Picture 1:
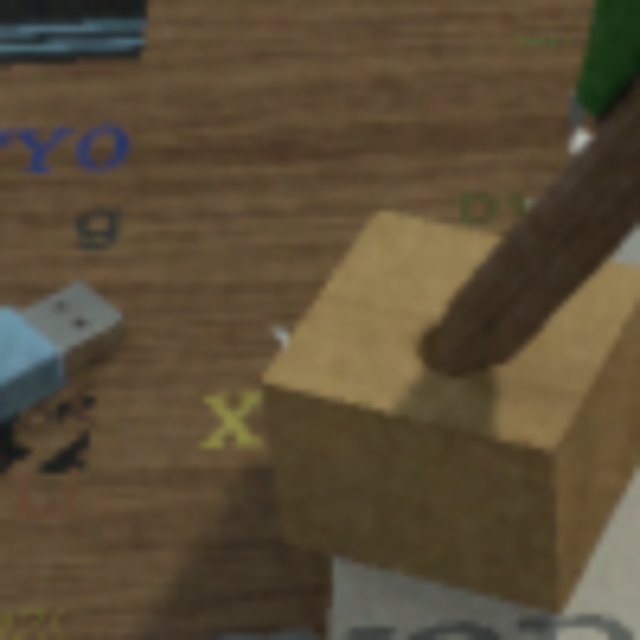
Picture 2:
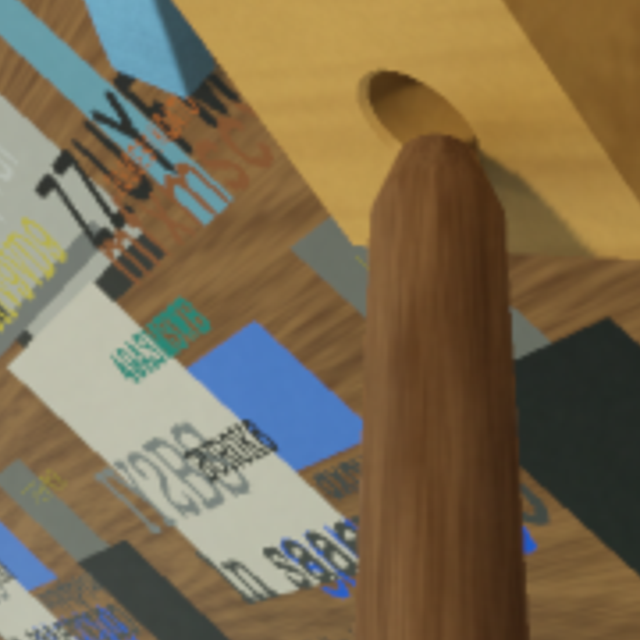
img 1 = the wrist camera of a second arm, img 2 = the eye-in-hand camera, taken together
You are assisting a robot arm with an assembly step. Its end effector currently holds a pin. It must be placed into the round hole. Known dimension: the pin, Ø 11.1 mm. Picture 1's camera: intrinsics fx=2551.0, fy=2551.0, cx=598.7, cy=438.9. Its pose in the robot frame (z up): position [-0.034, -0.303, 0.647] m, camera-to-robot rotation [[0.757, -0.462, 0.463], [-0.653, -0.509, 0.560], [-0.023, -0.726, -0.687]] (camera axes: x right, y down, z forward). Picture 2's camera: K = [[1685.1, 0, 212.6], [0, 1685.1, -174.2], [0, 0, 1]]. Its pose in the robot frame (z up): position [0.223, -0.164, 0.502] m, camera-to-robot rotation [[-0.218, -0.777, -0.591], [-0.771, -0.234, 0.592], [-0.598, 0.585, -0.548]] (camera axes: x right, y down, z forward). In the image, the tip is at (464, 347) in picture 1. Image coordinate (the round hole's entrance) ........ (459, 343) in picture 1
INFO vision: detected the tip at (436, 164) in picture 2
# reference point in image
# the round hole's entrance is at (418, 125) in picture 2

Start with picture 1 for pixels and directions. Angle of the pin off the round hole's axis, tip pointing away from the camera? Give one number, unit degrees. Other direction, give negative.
24
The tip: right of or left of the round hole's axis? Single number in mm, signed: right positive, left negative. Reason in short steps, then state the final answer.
Tip at (464, 347), round hole at (459, 343)
Gap along the axis ≈ 2.1 mm
Pushed straight in, it lands at (465, 359)
Its miss has a component of 4.9 px right
Scale that way ≈ 7.65 px/mm
Offset = 4.9 / 7.65 = 0.6 mm
So: 0.6
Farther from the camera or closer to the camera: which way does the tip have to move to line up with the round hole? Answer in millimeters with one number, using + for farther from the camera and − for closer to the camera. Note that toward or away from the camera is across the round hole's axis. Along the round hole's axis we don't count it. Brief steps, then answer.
Picture 1: tip at (464, 347), round hole at (459, 343)
Picture 2: tip at (436, 164), round hole at (418, 125)
Let g be the gap along the axis, d the offset away from picture 1's camera, and s the offset to the right in picture 1
s ≈ 0.6 mm
In picture 1 it looks -0.5 mm out along the axis: 0.75 g + 0.66 d = -0.5
In picture 2 it looks 3.3 mm across the axis (right is positive): -1.0 d + 0.08 s = 3.3
Solving: g = 2.2 mm, d = -3.3 mm
So: 3.3
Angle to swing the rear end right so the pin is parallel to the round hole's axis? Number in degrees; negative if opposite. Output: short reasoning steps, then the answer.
Tip at (464, 347)
50 mm back along its center line: (629, 167)
If it were straight, that would be at (438, 25)
The difference has a component of 175.9 px right
At about 8.69 px/mm, that's 175.9 / 8.69 = 20.2 mm
Its rear end leans asin(20.2 / 50) = 24° that way, so its tip points left
So: -24
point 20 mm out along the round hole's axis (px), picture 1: (449, 224)
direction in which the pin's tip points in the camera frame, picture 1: [-0.42, 0.38, 0.82]
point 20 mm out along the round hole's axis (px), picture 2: (286, 294)
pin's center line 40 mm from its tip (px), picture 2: (440, 588)
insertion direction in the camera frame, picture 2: [0.60, -0.59, 0.55]
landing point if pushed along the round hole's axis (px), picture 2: (449, 147)
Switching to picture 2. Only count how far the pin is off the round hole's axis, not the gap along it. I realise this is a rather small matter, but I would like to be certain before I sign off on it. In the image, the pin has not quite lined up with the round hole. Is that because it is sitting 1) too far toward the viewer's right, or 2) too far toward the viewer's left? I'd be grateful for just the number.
1
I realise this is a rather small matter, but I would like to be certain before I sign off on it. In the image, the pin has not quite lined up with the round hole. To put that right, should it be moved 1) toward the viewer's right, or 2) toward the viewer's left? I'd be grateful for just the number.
2
